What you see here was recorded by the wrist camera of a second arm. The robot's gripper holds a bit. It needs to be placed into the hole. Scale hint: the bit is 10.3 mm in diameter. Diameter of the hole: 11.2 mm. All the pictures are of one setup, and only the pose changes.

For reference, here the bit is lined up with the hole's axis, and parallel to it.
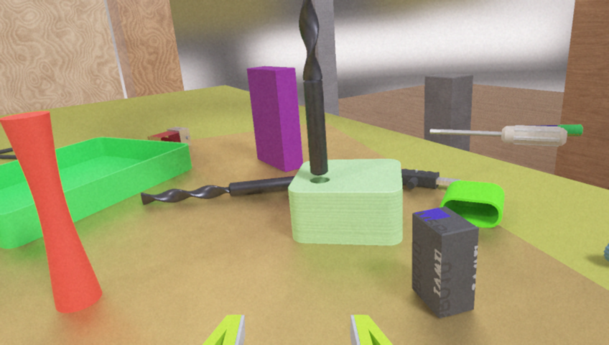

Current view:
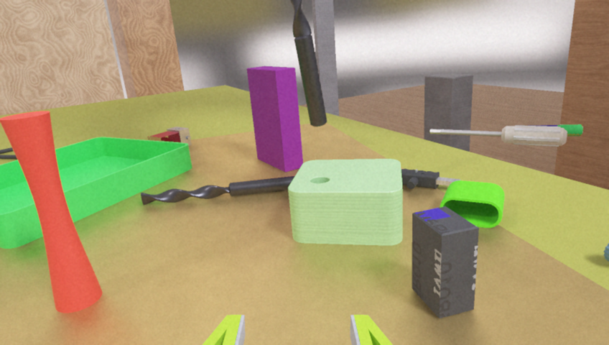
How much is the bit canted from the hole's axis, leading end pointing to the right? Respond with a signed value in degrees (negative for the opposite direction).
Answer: 6

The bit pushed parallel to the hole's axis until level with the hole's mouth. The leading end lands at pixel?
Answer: [321, 166]

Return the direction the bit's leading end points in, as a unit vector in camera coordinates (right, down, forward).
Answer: [0.19, 0.90, 0.39]

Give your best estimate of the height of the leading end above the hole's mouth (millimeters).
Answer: 26.8 mm
